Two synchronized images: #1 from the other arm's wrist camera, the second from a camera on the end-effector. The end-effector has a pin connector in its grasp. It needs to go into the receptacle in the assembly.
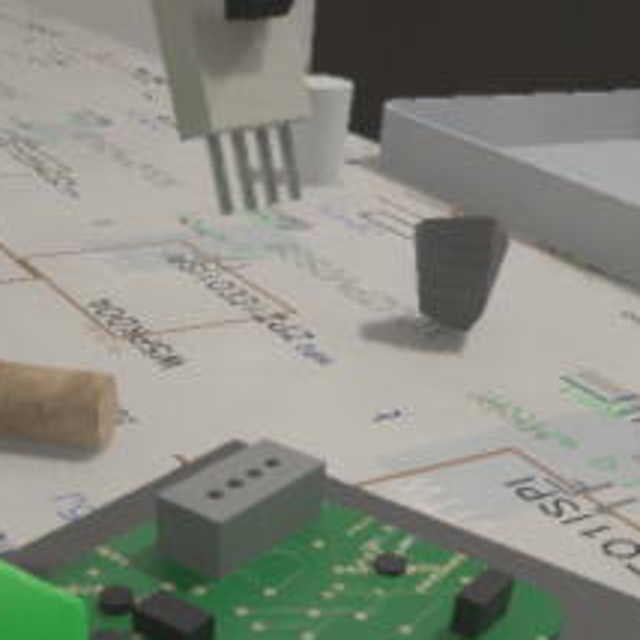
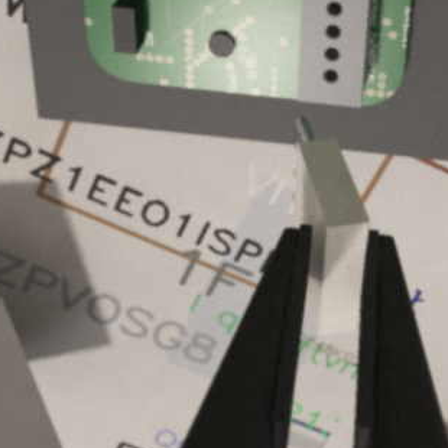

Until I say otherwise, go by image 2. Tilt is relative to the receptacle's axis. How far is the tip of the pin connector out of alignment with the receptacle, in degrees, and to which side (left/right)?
21 degrees, left
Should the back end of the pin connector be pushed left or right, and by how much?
Left, 21°
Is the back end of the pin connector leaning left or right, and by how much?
Right, 21°
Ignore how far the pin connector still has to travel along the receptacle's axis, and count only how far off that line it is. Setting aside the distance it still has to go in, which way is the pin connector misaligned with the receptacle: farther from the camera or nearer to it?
Farther
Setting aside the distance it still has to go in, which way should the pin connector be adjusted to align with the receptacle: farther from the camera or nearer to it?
Nearer
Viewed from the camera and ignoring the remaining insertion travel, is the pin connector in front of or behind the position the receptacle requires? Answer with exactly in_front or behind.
behind
